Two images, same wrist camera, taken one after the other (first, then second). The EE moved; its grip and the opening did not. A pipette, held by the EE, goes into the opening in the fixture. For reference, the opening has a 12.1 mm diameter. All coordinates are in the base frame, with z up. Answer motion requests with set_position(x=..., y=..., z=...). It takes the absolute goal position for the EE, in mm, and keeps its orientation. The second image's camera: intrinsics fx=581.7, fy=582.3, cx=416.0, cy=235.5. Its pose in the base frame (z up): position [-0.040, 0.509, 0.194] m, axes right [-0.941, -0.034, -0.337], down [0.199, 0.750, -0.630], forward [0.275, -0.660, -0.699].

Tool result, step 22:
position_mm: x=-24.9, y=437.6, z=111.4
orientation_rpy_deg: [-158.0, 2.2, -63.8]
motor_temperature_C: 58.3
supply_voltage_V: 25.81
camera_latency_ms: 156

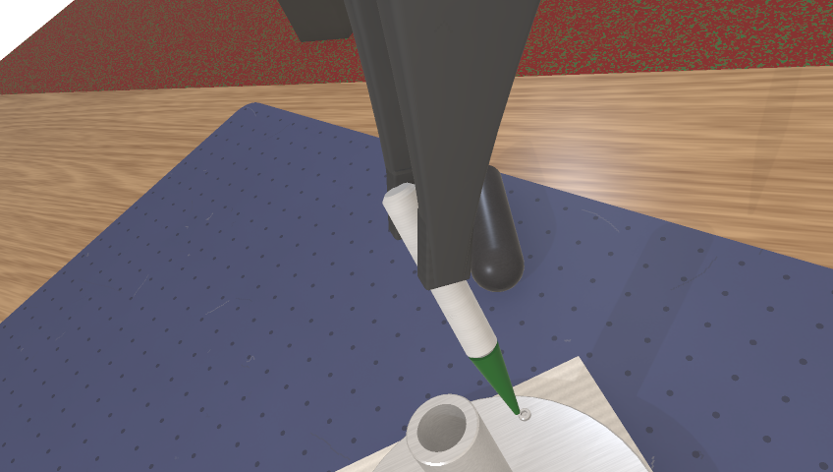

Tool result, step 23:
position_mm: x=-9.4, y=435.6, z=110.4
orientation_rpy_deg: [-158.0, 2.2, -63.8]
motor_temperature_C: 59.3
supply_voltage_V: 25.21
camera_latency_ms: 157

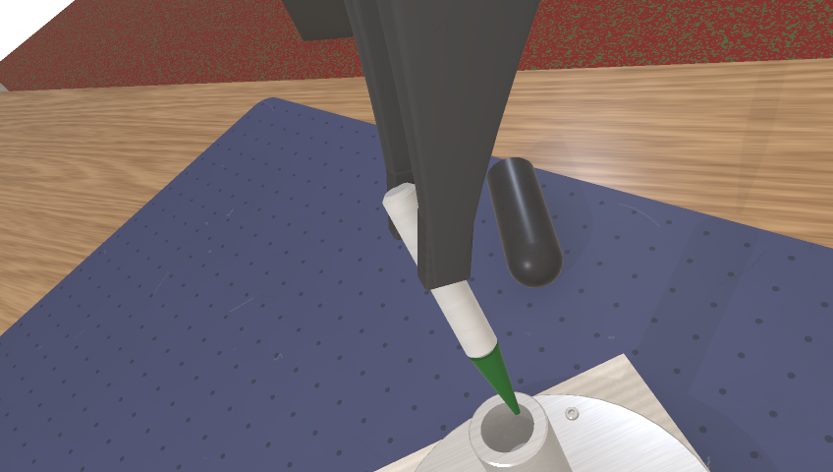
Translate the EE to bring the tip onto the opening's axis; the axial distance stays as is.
set_position(x=-6.6, y=437.7, z=110.5)
